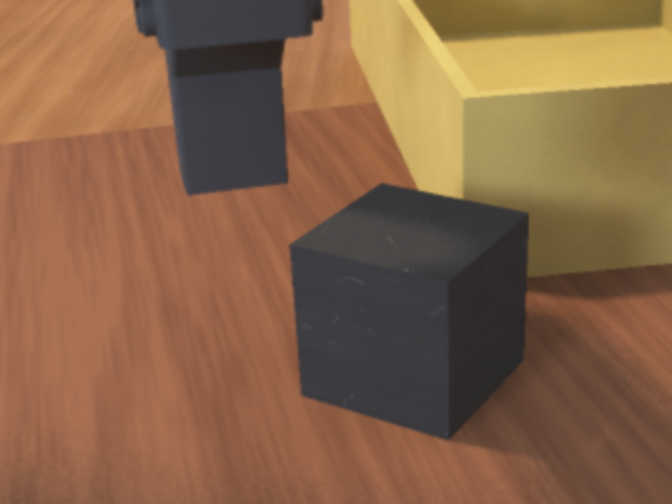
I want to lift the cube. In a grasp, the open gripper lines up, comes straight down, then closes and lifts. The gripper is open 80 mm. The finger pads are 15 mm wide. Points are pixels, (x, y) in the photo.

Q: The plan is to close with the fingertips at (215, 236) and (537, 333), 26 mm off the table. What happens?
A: It's held firmly, and lifts cleanly.
